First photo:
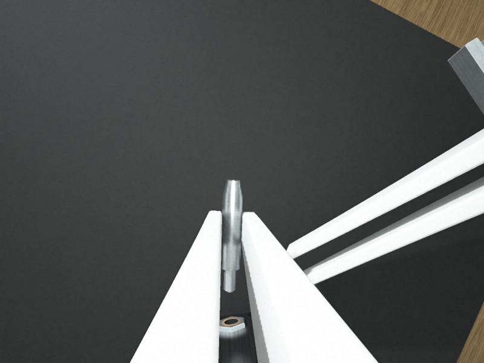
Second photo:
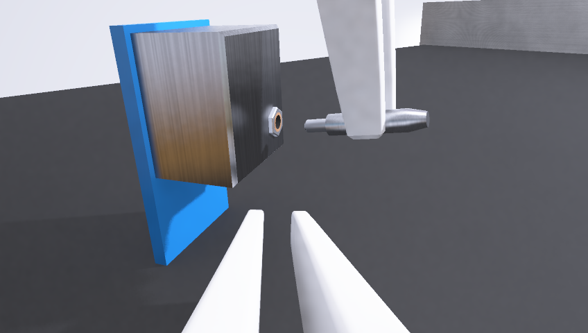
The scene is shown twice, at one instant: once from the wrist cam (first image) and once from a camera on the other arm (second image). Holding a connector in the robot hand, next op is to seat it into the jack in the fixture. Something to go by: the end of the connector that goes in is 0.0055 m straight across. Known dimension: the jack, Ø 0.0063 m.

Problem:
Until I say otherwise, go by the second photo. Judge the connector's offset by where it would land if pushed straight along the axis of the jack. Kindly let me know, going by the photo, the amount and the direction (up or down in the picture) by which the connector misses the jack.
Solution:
Down, 1.0 mm

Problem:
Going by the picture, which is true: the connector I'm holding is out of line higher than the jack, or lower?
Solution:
lower

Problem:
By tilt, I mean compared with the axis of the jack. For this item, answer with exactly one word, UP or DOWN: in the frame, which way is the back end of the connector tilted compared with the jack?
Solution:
UP

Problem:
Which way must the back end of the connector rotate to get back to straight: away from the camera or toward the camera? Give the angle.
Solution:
Away from the camera, 11°

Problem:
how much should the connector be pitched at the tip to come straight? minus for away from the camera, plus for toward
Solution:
+11°
